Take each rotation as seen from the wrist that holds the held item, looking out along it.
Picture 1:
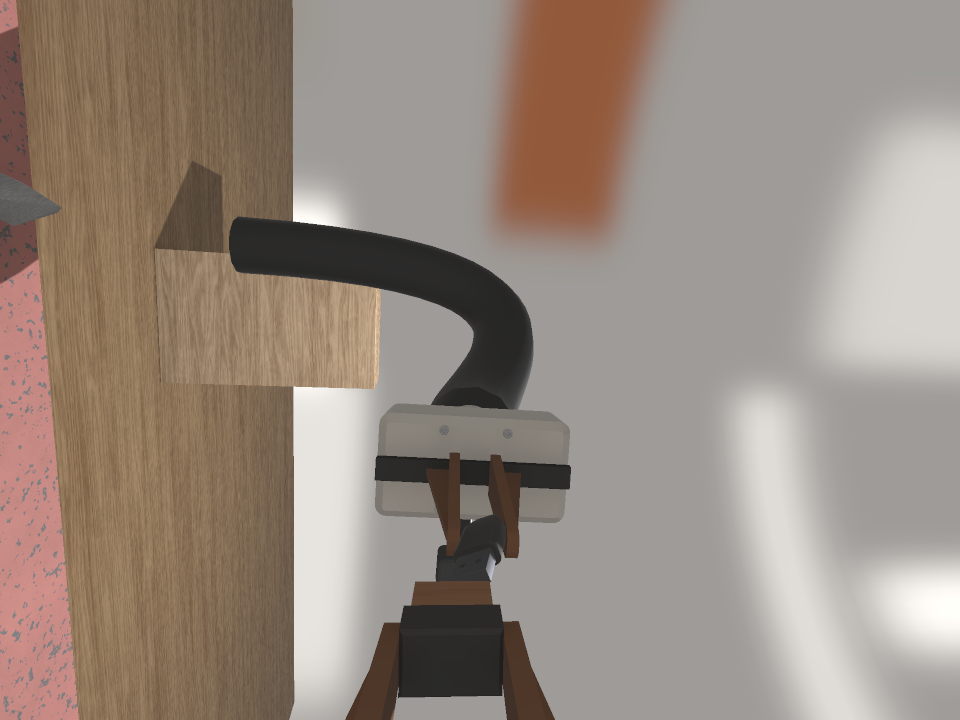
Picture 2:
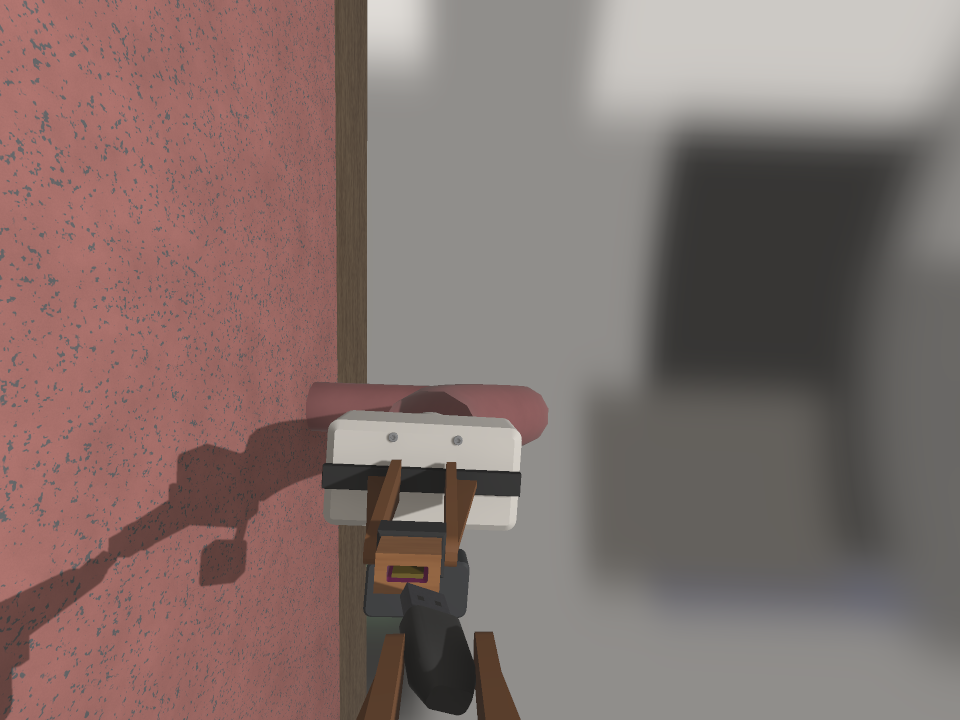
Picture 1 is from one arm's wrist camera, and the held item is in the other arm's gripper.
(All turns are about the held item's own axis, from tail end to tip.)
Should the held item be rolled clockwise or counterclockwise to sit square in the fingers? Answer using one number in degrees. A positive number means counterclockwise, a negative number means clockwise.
27
